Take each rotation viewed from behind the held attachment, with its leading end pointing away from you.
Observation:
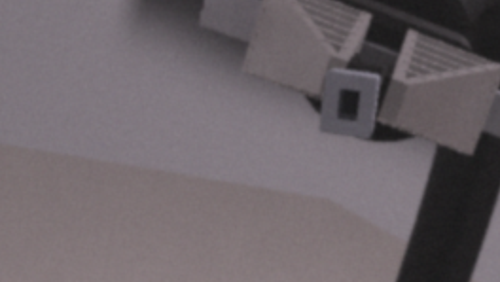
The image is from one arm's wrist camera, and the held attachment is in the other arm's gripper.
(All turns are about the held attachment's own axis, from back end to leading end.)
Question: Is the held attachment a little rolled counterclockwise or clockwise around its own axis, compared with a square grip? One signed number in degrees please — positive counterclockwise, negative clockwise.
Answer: -12
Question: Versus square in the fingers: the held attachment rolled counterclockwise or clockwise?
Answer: clockwise
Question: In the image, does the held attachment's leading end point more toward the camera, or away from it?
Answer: toward
